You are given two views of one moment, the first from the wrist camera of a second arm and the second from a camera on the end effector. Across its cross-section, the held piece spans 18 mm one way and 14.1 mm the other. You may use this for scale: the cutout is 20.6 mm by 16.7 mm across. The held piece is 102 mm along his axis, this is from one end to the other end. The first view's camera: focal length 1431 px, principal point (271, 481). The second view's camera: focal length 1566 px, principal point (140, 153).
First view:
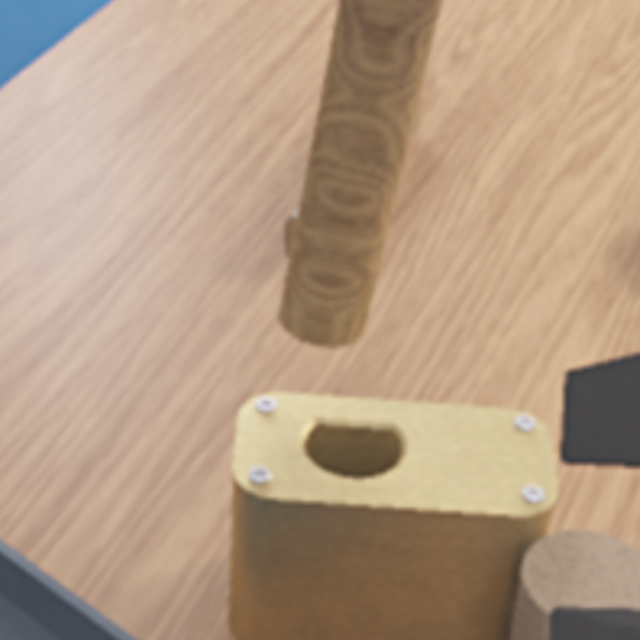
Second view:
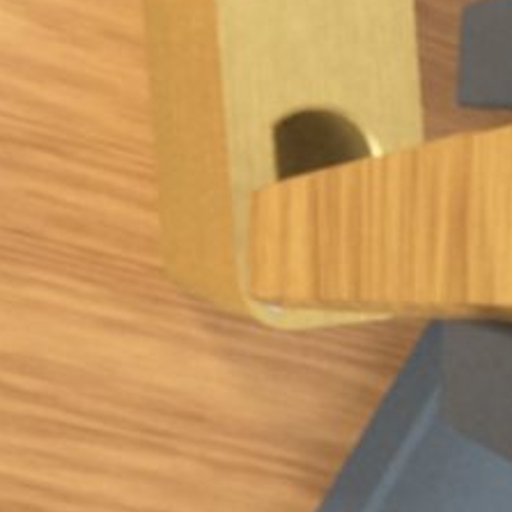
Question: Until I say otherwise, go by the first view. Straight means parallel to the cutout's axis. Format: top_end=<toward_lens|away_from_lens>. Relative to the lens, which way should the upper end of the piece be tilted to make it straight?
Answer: top_end=toward_lens
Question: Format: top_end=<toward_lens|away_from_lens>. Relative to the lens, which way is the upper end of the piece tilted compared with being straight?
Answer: top_end=away_from_lens
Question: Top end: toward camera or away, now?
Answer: away
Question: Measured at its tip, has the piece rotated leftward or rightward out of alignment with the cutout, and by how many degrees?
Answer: Leftward, 6°
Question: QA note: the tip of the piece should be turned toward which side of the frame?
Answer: Right
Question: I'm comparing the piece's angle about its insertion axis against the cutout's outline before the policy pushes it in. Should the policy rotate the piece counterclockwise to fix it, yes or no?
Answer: Yes.
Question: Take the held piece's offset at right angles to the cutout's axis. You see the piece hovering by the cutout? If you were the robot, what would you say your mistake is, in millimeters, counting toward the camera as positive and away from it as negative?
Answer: -13 mm
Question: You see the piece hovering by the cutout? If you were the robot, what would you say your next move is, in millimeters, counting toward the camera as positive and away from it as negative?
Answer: +13 mm
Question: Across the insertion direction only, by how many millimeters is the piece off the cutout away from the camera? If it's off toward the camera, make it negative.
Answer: +13 mm
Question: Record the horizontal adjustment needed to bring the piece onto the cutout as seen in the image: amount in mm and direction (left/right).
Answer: 9 mm right
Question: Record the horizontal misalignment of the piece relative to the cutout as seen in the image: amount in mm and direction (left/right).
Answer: 9 mm left
